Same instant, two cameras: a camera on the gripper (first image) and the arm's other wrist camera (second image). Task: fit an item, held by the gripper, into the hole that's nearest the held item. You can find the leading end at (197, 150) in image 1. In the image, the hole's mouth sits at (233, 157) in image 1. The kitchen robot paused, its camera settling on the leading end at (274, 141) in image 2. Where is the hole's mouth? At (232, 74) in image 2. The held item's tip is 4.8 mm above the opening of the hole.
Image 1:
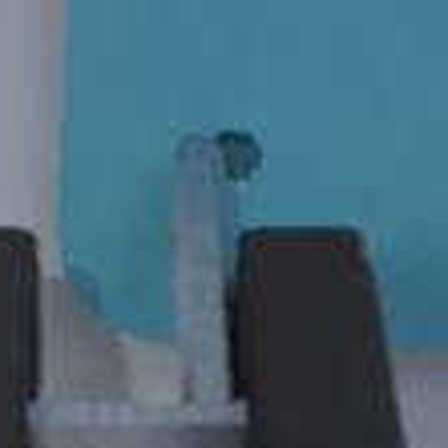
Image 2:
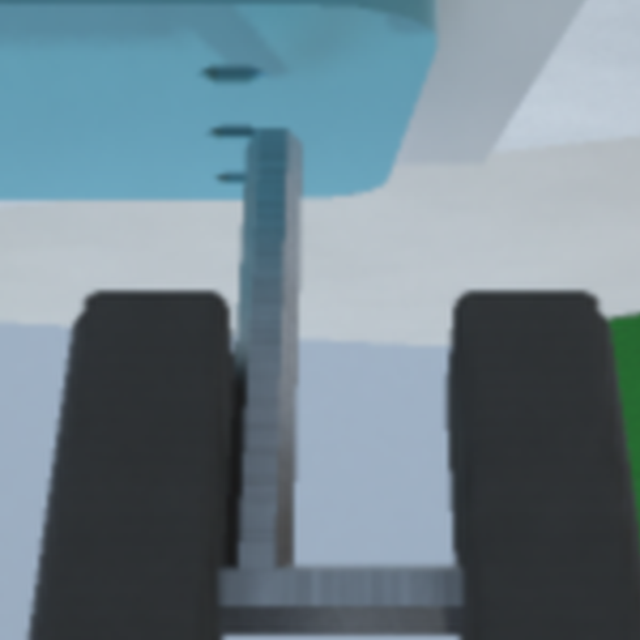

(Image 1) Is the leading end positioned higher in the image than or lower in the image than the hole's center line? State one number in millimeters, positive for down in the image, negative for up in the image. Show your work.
Leading end at (197, 150), hole at (233, 157)
Gap along the axis ≈ 4.8 mm
Pushed straight in, it lands at (196, 142)
Its miss has a component of 14.8 px up in the image
Scale that way ≈ 11.86 px/mm
Offset = 14.8 / 11.86 = 1.2 mm
So: -1.2
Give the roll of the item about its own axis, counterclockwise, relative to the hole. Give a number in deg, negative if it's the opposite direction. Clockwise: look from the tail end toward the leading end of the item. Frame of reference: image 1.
3
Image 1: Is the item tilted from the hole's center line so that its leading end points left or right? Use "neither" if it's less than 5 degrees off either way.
neither
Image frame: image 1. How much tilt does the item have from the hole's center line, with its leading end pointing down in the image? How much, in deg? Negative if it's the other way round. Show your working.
Leading end at (197, 150)
30 mm back along its center line: (210, 396)
If it were straight, that would be at (208, 217)
The difference has a component of 188.4 px down in the image
At about 14.82 px/mm, that's 188.4 / 14.82 = 12.7 mm
Its tail end leans asin(12.7 / 30) = 25° that way, so its leading end points up in the image
So: -25
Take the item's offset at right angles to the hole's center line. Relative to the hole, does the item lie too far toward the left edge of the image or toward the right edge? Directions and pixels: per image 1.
It lies too far toward the left edge.
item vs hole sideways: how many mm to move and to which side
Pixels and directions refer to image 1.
3.1 mm, right
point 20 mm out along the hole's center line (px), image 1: (245, 197)
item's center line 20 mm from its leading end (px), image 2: (265, 386)
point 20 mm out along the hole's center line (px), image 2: (228, 352)
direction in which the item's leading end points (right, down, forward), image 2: [0.00, -0.72, 0.69]
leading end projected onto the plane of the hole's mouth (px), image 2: (275, 78)
